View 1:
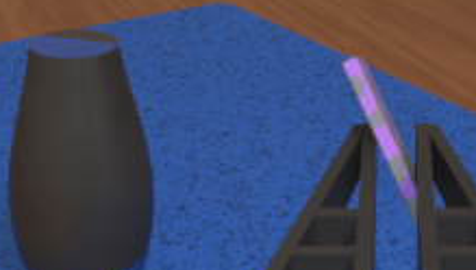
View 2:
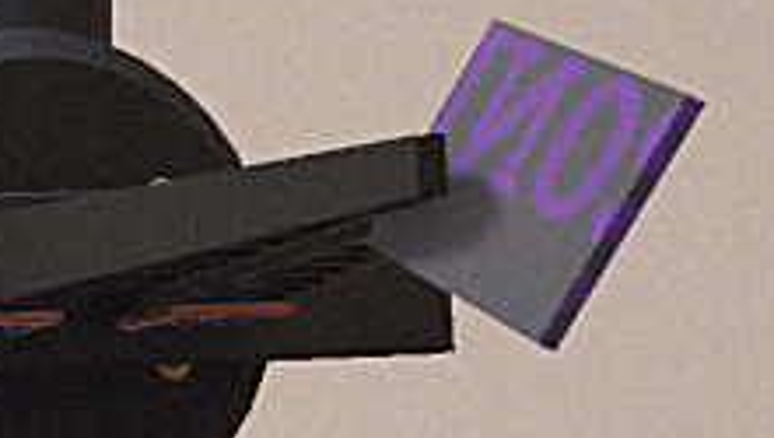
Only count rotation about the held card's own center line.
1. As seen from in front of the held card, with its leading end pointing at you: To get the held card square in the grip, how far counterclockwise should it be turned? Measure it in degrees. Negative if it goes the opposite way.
+25

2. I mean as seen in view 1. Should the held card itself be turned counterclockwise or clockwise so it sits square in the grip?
clockwise

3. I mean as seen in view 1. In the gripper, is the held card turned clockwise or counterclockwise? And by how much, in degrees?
counterclockwise, 25°
